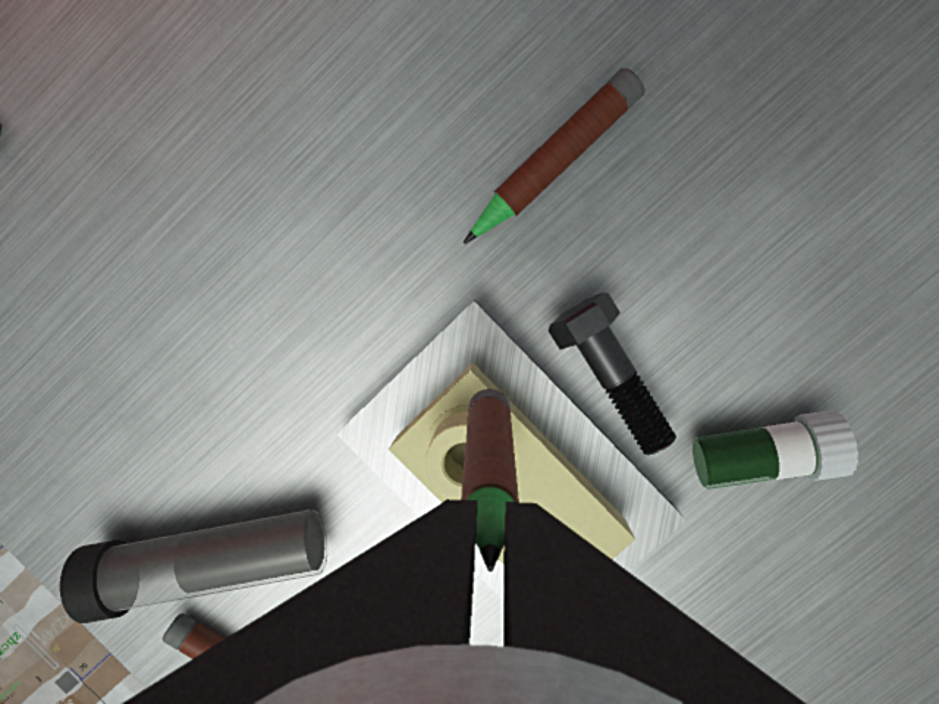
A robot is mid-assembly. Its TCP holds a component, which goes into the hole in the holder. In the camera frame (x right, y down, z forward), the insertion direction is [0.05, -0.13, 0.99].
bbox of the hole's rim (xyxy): [443, 443, 486, 484]
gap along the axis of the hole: 8.9 mm
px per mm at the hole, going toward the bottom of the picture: 2.8
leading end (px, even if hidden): [489, 407]
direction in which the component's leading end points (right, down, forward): [0.03, -0.26, 0.96]
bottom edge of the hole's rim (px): [464, 484]
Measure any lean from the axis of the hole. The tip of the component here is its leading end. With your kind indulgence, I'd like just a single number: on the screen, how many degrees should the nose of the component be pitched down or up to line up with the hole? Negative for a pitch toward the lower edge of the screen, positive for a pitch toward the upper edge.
-8°
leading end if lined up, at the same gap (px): [463, 471]
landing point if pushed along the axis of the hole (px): [489, 402]
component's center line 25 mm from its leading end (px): [489, 436]
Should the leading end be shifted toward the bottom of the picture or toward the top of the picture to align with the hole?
down
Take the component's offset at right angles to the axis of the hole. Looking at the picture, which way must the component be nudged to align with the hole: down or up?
Down
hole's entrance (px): [464, 464]
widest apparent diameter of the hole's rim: 43 px
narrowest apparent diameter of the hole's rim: 42 px
